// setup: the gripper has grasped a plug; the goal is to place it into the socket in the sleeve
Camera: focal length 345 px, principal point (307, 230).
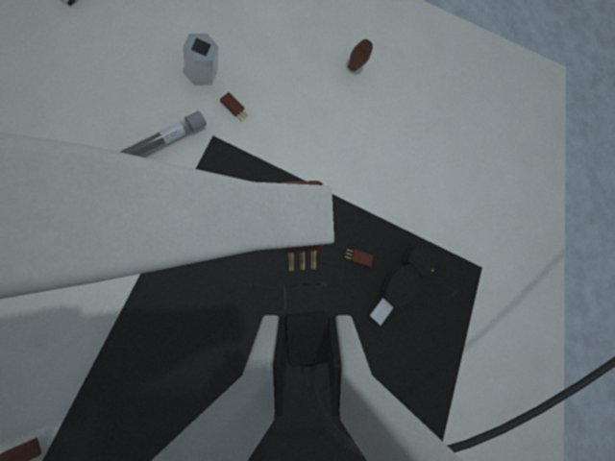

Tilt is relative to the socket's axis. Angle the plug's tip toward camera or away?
toward

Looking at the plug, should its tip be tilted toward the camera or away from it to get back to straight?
toward

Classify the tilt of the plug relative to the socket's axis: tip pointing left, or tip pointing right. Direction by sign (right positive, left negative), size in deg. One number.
-2

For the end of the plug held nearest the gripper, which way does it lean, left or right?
right

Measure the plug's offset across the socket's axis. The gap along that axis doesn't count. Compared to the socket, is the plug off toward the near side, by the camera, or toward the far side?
Toward the far side, 6.9 mm.

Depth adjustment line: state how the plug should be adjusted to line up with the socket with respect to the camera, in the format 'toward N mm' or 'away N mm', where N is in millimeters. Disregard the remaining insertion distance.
toward 6.9 mm

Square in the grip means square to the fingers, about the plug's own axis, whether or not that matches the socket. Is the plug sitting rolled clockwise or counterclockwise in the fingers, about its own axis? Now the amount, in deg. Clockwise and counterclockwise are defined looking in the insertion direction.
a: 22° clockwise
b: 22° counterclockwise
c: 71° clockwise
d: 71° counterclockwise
a

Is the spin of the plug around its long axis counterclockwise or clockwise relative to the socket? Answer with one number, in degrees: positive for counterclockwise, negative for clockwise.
4

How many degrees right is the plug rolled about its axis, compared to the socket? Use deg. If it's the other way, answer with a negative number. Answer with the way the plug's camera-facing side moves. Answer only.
4
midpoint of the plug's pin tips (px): (302, 269)
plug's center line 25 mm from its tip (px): (301, 189)
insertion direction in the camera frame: [0.04, 1.00, 0.09]
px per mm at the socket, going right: 3.4
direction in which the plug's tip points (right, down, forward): [0.01, 0.95, 0.30]
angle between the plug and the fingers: 83°
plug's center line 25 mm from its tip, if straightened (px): (299, 188)
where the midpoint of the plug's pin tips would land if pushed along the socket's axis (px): (302, 279)
